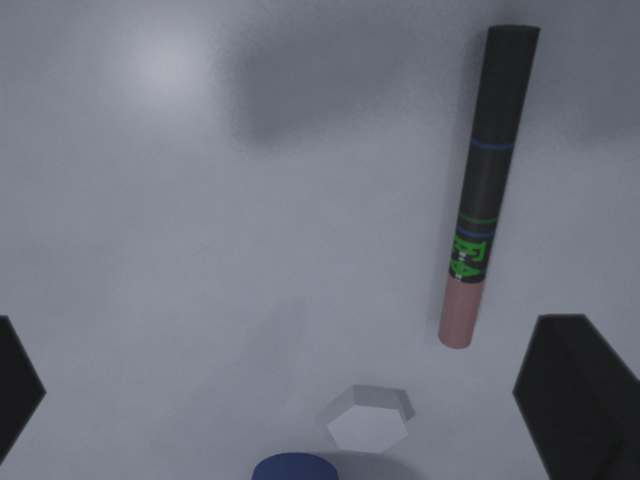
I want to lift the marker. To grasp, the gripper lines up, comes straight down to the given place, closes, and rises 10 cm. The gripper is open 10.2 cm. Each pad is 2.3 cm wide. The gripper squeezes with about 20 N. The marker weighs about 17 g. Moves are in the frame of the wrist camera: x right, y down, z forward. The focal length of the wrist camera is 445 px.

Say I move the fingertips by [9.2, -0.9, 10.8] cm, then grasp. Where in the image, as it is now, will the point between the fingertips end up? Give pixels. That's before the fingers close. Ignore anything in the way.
[504, 272]

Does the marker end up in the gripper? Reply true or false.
true

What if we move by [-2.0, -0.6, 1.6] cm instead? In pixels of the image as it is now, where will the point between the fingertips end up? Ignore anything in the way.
[201, 315]
